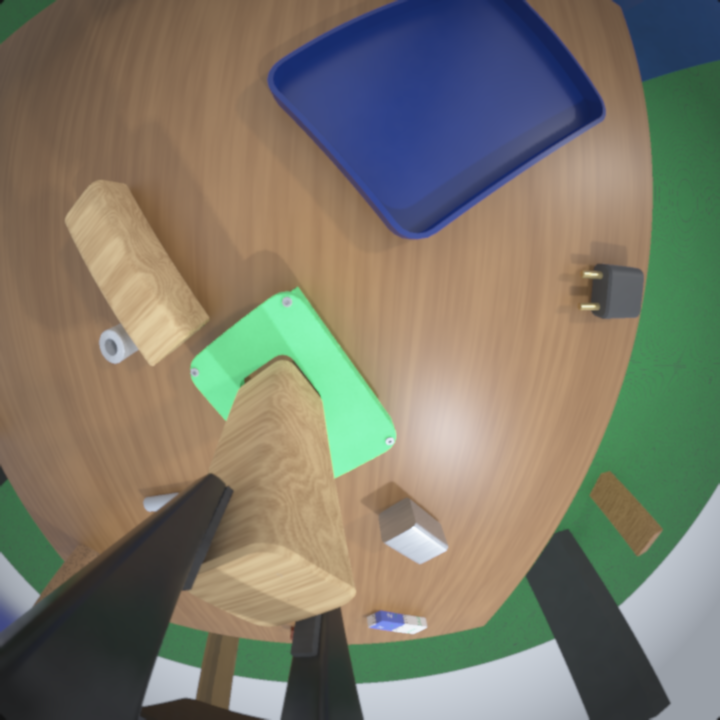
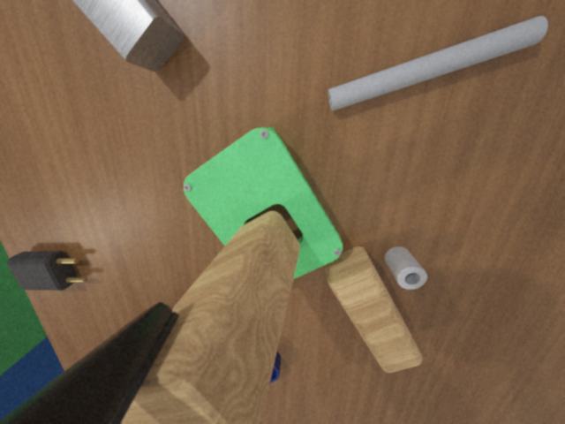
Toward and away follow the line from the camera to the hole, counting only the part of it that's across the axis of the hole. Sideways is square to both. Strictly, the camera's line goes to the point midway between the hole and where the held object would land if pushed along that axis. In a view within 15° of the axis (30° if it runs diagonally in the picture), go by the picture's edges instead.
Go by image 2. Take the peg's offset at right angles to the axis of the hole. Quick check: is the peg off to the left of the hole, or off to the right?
It's off to the left.
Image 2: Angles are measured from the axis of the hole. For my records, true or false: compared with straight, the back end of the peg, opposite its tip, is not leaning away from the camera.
False
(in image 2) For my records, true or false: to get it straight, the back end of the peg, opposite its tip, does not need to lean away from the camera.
True
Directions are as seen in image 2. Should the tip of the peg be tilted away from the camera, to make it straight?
Yes
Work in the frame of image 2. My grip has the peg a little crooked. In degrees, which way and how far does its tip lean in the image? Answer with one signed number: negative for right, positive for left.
-6°
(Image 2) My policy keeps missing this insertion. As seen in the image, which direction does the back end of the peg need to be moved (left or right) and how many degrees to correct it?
Right, 6 degrees
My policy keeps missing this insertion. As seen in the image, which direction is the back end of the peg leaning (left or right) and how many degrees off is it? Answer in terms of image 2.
Left, 6 degrees
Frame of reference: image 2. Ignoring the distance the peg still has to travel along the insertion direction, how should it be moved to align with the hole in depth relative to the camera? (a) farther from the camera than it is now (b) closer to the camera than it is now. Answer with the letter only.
b
